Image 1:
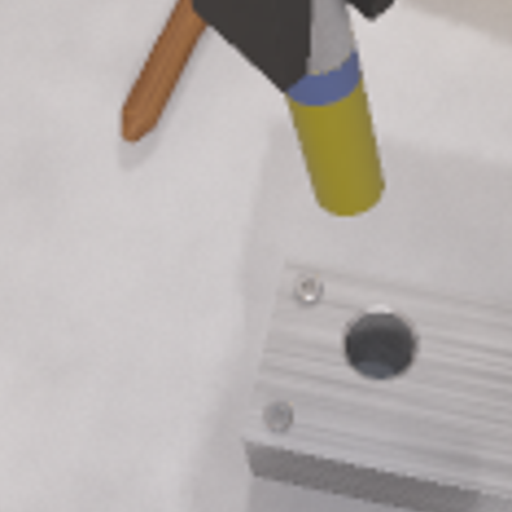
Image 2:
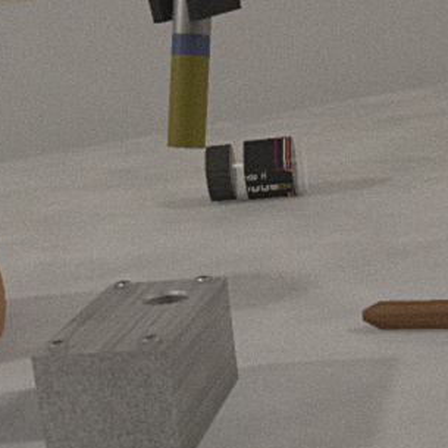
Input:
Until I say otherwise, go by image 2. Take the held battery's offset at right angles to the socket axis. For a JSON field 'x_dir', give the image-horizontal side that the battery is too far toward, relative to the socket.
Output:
right

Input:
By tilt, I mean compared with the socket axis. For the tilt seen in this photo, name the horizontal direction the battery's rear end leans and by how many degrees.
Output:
Right, 10°

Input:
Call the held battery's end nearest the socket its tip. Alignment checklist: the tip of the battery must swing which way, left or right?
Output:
right

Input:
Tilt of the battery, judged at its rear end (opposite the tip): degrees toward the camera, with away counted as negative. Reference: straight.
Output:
-9°

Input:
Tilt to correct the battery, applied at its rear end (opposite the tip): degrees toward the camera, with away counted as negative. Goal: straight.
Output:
9°

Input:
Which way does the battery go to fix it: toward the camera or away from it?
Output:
Toward the camera, 6 mm.
